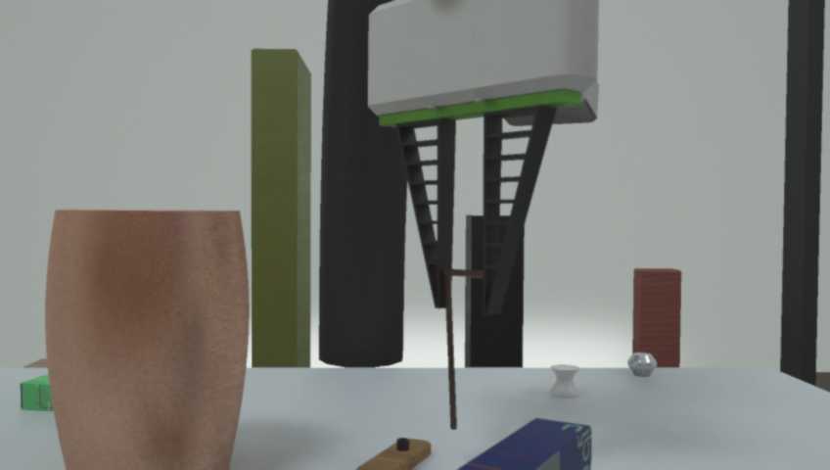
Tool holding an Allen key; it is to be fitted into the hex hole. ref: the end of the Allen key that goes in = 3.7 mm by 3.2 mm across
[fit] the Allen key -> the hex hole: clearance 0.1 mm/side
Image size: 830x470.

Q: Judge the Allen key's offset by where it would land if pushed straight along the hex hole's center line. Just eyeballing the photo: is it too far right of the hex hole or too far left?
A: It's too far right.

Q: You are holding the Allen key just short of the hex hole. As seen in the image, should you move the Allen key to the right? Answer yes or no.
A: No

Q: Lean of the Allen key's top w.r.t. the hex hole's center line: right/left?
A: left

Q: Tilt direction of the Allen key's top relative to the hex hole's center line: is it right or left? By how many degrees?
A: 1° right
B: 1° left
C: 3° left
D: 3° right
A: C
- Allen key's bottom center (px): (453, 428)
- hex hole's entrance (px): (403, 439)
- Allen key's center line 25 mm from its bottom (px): (452, 382)
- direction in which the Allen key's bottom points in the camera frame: [0.04, 1.00, 0.06]
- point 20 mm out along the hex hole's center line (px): (403, 402)
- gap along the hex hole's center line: 6 mm
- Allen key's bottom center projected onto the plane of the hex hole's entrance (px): (453, 440)
